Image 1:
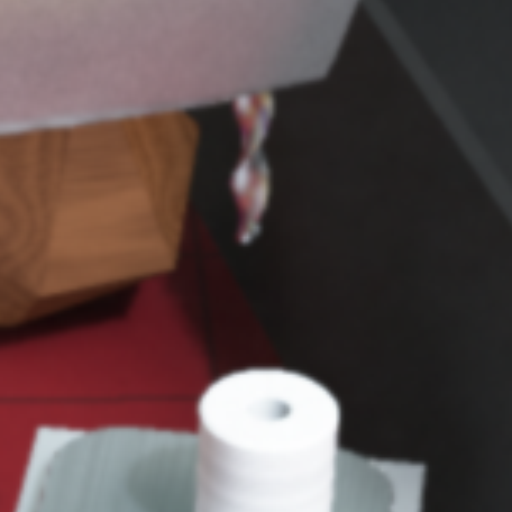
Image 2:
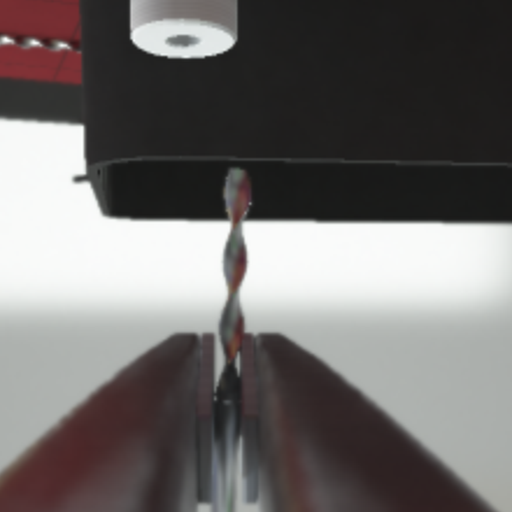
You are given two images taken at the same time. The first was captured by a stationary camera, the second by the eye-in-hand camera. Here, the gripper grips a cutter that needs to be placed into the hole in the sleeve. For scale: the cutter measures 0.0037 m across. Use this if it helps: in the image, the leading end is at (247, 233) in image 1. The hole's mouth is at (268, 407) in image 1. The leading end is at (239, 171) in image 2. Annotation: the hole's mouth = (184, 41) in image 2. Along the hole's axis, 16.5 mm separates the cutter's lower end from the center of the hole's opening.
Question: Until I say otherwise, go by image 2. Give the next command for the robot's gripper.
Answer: Swing the cutter's back end 2.9° right and 2.2° to the far side, pivoting on its leading end. Shift the cutter 7.3 mm left. Then guide it straight in.
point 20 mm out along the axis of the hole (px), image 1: (278, 240)
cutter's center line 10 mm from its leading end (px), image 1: (251, 150)
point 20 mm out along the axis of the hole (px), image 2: (185, 197)
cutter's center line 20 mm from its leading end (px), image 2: (232, 318)
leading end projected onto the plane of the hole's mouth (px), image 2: (239, 42)
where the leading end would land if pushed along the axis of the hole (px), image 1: (240, 369)

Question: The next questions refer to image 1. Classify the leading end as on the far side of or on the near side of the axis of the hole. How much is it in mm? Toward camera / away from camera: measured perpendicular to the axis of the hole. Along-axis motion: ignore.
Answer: 6.6 mm to the far side
